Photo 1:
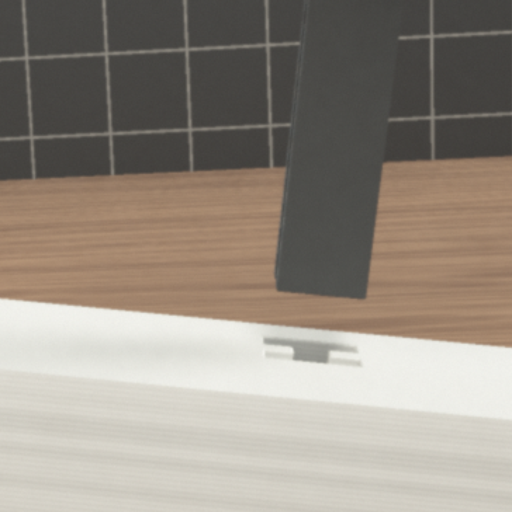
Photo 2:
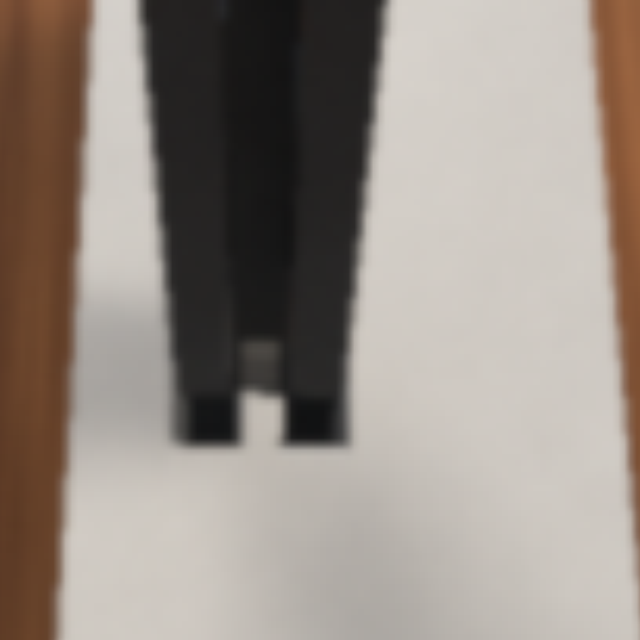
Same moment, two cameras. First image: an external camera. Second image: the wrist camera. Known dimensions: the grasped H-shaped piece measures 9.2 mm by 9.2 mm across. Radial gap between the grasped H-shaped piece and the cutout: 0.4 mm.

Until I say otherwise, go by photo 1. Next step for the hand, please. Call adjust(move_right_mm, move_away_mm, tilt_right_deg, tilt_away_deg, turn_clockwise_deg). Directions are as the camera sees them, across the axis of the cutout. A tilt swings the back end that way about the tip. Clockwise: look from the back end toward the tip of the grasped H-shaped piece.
adjust(0.0, -0.1, 0, 0, 0)
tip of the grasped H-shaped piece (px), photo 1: (318, 287)
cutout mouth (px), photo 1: (311, 351)
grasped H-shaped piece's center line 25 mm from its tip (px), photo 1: (346, 48)
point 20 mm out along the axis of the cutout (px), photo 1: (333, 165)
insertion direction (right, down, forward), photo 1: [-0.08, 0.96, 0.25]
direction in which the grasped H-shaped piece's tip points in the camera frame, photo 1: [-0.08, 0.96, 0.25]
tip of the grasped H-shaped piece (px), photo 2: (260, 317)
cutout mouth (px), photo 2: (261, 363)
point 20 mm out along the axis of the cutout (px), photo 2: (262, 217)
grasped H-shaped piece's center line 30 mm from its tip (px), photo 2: (262, 48)
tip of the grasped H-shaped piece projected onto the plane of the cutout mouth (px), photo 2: (259, 363)
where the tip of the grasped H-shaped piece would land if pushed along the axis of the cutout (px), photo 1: (311, 350)

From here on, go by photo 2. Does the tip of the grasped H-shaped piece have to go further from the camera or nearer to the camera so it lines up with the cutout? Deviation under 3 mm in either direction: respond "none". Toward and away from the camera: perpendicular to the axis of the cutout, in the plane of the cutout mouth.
none
